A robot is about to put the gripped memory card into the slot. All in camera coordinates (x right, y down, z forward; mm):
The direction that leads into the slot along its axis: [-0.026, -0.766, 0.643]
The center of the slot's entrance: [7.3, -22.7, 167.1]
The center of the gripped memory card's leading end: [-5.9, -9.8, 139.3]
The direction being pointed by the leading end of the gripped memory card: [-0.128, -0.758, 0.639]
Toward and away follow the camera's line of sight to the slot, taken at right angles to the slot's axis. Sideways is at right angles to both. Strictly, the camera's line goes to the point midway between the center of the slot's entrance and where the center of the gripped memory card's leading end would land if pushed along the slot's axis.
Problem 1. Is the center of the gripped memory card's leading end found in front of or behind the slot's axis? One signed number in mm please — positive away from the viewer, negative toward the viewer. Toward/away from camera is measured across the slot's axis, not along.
-14
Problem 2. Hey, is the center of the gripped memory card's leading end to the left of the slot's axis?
Yes
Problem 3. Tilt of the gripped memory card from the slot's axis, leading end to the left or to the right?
Left
